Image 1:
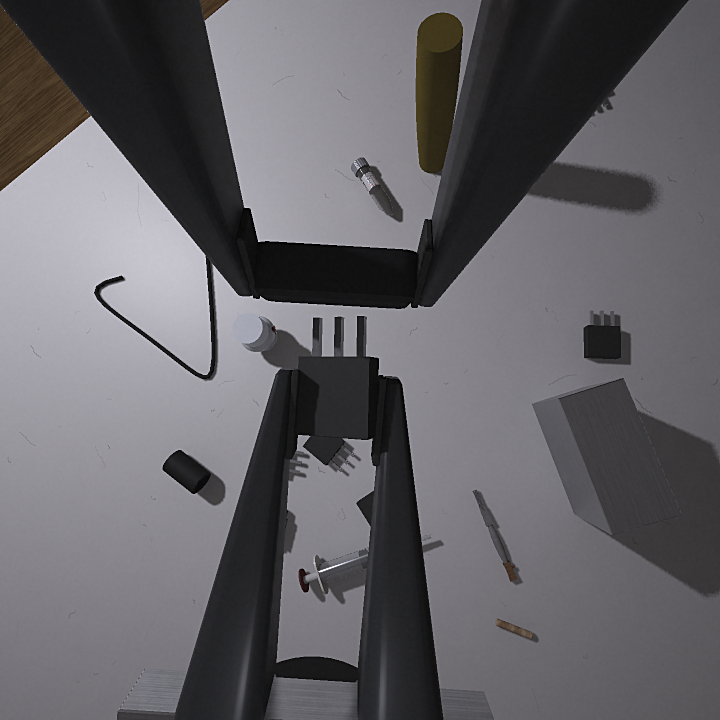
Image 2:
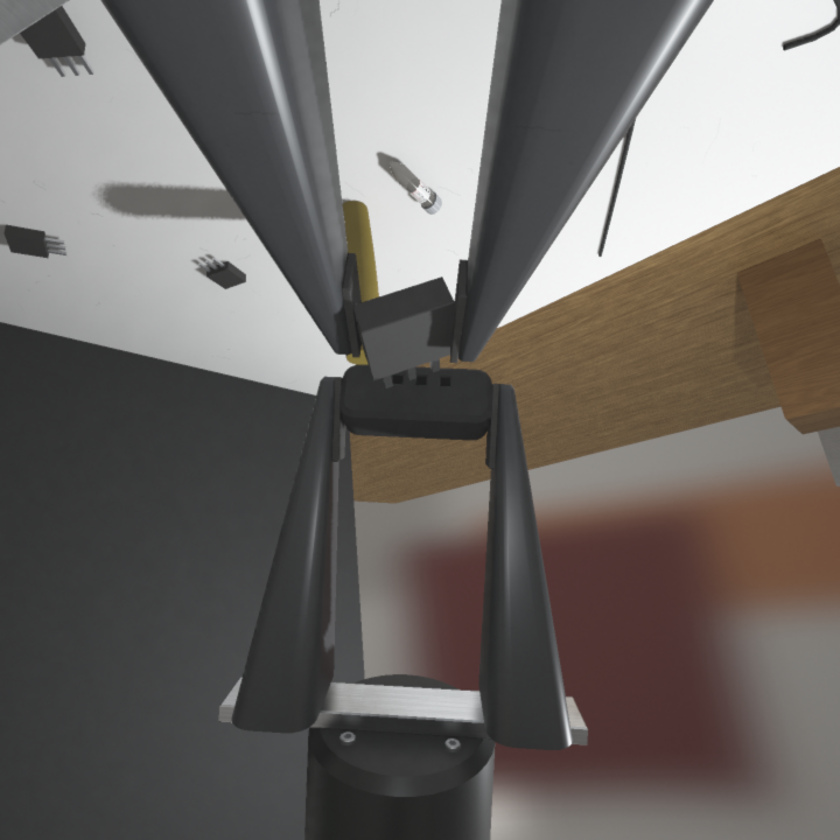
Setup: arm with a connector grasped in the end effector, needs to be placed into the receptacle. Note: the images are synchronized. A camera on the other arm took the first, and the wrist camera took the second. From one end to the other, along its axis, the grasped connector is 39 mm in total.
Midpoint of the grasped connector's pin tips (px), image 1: (339, 317)
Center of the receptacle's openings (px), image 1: (331, 303)
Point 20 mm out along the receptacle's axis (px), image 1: (328, 363)
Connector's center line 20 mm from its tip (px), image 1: (338, 377)
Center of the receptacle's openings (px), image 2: (421, 379)
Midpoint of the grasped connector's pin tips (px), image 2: (411, 376)
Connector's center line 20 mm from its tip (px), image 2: (407, 343)
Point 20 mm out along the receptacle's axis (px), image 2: (420, 345)
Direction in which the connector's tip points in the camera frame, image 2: [0.04, 0.40, 0.92]
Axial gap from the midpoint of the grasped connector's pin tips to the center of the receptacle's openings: 4.5 mm
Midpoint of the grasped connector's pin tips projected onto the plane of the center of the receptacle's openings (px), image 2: (412, 383)
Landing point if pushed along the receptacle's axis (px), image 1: (340, 303)

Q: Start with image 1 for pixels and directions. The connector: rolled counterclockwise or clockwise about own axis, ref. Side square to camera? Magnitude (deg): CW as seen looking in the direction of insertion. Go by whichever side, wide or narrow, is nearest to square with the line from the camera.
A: 25° counterclockwise

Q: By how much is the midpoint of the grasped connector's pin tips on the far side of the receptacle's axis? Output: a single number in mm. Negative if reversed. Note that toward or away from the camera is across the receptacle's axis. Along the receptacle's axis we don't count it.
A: -1.6

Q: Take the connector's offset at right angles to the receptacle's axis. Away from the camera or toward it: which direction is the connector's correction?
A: Away from the camera.

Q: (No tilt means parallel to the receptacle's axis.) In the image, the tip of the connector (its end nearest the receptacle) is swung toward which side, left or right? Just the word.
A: left

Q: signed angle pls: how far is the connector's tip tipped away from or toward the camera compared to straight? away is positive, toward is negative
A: +3°

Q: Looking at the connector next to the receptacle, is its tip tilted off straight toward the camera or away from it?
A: Its tip is tilted off away from the camera.

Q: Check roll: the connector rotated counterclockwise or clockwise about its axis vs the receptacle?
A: Counterclockwise

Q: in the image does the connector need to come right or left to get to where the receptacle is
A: left

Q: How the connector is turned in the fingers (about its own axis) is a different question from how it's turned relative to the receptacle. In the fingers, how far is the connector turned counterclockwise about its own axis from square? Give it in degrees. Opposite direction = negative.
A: 23
